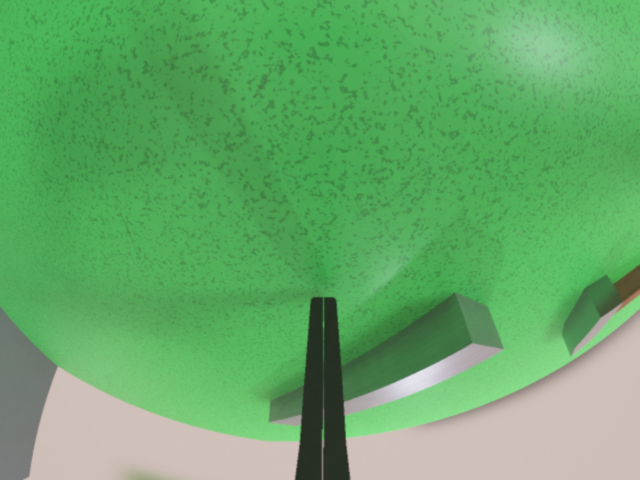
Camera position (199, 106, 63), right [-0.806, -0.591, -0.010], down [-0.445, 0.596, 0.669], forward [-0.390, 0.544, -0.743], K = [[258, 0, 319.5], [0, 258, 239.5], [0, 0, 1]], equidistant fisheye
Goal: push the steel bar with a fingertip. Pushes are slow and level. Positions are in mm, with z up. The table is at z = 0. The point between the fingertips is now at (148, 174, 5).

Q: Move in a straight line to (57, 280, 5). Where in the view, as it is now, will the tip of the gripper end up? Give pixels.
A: (334, 390)

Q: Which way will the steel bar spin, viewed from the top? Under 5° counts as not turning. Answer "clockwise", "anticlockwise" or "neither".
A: neither

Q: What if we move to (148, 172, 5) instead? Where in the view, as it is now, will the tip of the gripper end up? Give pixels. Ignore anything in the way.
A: (327, 297)

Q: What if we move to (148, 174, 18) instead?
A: (323, 329)
